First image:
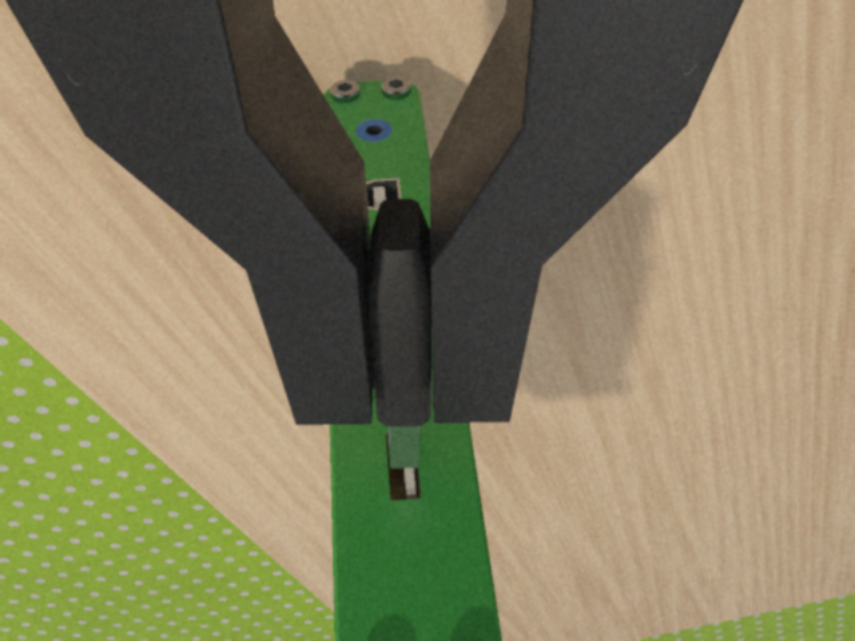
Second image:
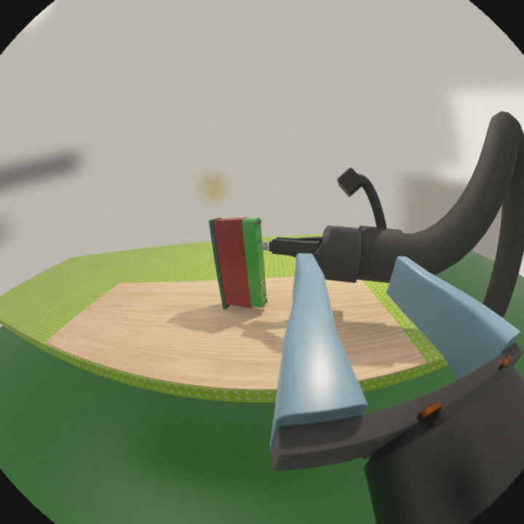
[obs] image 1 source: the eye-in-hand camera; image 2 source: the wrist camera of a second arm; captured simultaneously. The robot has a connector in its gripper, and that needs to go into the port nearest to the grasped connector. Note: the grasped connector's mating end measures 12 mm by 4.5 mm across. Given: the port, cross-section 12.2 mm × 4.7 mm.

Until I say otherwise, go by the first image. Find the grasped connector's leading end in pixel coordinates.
(405, 436)
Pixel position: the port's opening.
(402, 465)
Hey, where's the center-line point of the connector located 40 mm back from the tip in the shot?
(399, 240)
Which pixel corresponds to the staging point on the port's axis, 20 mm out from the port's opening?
(398, 388)
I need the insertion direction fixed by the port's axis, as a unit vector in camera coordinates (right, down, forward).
[0.01, 0.65, 0.76]
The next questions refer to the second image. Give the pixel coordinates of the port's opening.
(259, 243)
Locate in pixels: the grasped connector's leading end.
(262, 245)
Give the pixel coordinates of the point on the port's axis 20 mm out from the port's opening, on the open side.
(272, 244)
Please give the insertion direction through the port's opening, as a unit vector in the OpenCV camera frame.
[-0.93, -0.05, 0.37]
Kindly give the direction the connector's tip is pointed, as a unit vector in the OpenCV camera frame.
[-0.92, -0.09, 0.37]
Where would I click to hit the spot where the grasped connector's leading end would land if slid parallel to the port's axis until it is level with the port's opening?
(259, 245)
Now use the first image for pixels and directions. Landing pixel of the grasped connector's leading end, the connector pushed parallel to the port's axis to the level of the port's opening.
(406, 450)
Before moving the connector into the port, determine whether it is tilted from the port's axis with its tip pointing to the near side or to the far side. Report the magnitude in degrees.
near side, 2°
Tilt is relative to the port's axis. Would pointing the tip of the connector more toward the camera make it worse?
Yes
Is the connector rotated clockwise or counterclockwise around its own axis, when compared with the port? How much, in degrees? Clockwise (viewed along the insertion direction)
clockwise, 5°
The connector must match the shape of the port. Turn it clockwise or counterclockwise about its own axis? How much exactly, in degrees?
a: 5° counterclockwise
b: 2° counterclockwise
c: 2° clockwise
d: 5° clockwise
a
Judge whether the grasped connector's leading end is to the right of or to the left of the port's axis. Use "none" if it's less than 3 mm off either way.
none
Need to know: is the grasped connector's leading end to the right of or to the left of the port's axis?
right
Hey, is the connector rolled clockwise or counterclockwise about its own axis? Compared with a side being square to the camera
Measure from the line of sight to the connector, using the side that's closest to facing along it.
clockwise
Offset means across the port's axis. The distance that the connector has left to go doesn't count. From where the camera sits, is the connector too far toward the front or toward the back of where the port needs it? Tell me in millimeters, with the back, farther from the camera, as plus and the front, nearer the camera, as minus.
+2.6 mm
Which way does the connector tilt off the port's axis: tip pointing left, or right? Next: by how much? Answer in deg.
left, 1°
